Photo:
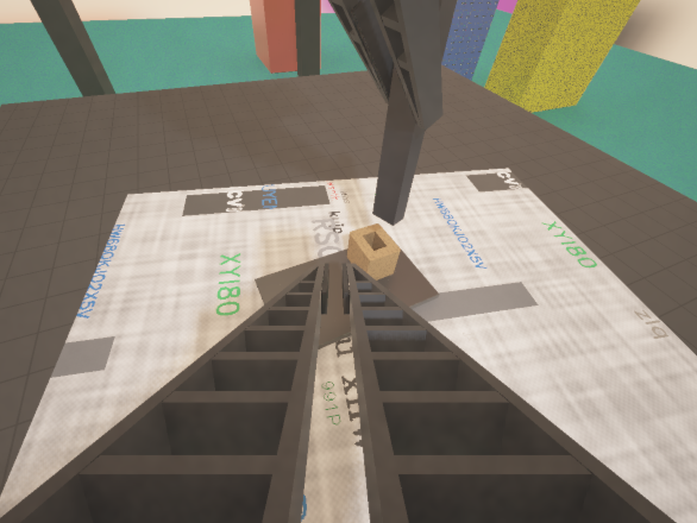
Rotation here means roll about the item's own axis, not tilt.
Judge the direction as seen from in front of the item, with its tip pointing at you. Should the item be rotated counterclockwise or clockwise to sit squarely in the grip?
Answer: Counterclockwise
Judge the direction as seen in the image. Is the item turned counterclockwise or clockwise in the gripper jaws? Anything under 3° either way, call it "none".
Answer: Counterclockwise
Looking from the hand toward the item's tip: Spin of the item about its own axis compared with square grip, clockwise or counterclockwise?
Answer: Counterclockwise
